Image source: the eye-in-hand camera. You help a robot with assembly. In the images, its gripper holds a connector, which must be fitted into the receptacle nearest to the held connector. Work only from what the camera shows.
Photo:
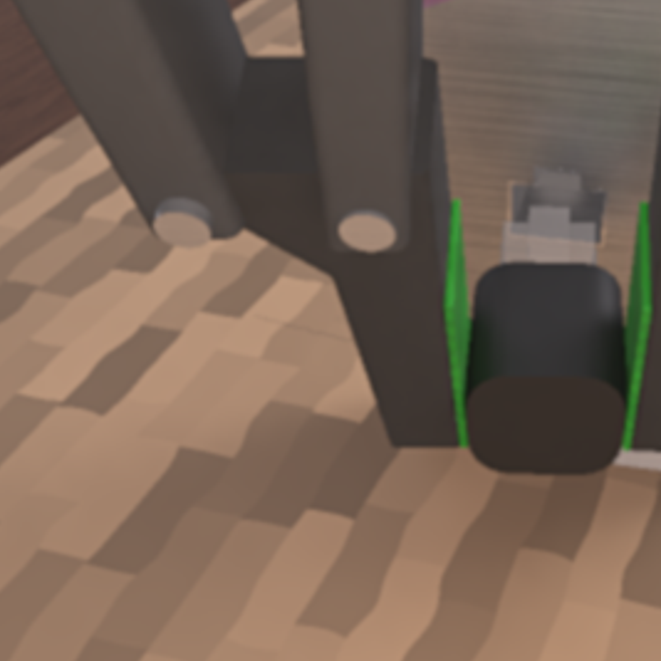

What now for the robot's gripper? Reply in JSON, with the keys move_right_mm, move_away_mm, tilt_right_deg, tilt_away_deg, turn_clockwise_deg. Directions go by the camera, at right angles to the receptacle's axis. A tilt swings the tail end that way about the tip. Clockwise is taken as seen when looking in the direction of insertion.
{"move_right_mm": -0.2, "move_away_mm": -0.7, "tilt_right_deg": -9, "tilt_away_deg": -1, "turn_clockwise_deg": 1}
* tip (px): (548, 244)
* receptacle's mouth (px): (556, 213)
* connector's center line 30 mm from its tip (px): (546, 390)
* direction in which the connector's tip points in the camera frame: [0.03, -0.67, 0.74]
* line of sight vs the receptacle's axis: 27.7°
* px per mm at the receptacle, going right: 7.5
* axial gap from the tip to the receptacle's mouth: 7.1 mm
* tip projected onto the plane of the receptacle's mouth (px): (556, 218)
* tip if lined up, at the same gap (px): (548, 239)
